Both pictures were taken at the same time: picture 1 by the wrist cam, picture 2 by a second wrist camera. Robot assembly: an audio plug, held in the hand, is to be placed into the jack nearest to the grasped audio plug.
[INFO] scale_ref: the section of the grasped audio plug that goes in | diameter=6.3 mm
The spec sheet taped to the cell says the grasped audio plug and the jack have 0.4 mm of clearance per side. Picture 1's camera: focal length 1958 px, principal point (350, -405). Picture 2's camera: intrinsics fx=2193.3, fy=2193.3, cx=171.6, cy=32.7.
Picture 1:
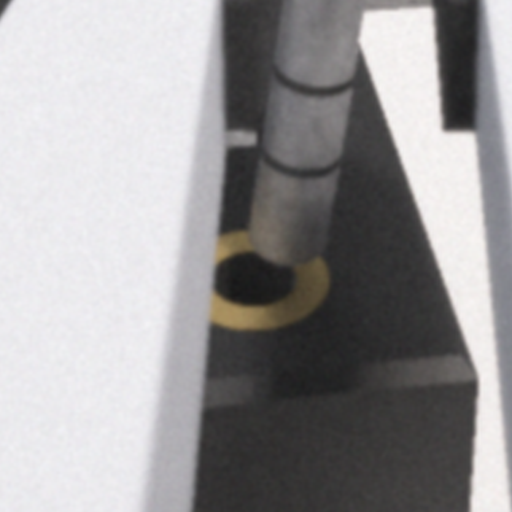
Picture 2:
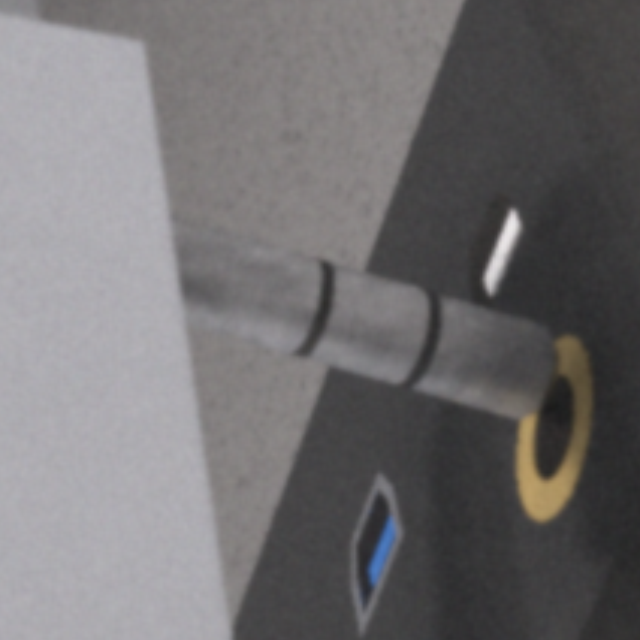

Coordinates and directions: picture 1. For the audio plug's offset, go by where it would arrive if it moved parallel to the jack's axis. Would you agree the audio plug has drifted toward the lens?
No
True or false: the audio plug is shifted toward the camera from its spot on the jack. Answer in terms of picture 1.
False
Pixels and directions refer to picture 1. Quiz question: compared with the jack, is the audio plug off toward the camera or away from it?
Away from it
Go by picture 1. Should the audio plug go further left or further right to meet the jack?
left
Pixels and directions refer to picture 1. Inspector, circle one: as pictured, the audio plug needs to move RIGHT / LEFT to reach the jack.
Left
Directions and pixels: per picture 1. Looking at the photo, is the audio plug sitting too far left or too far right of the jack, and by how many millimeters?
Too far right, 2.6 mm
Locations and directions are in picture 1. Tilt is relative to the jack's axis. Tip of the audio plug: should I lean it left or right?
Right.
